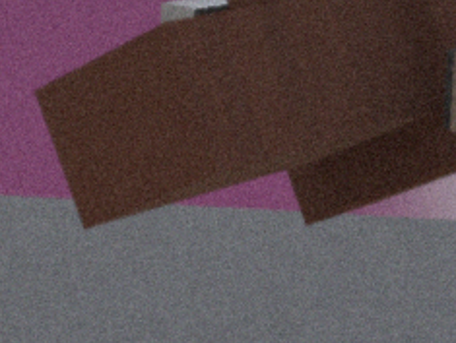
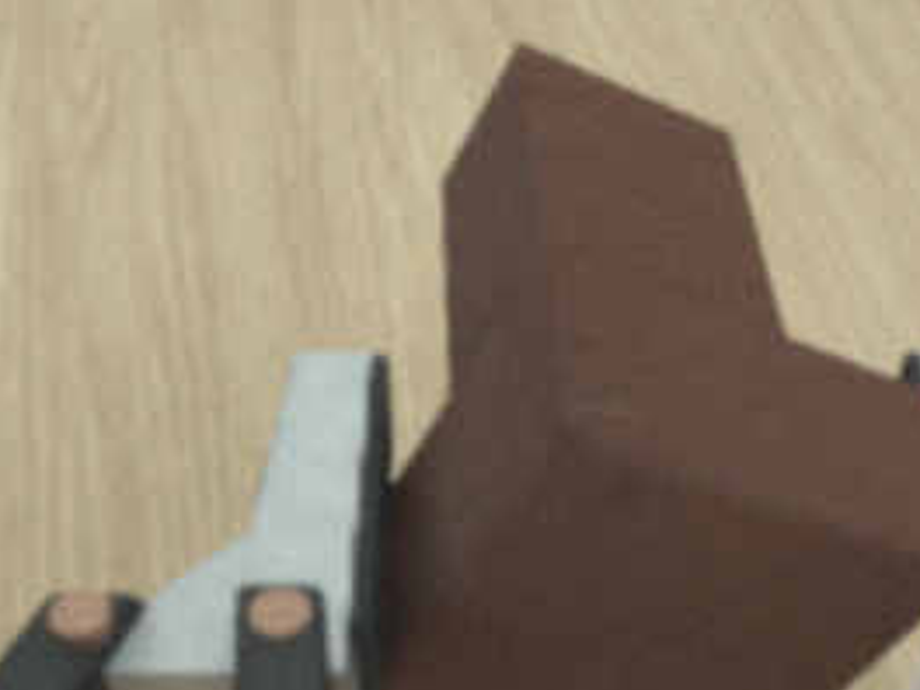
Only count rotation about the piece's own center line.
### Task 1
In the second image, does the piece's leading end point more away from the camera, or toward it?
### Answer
away

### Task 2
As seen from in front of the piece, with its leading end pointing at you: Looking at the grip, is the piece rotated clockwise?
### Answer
no
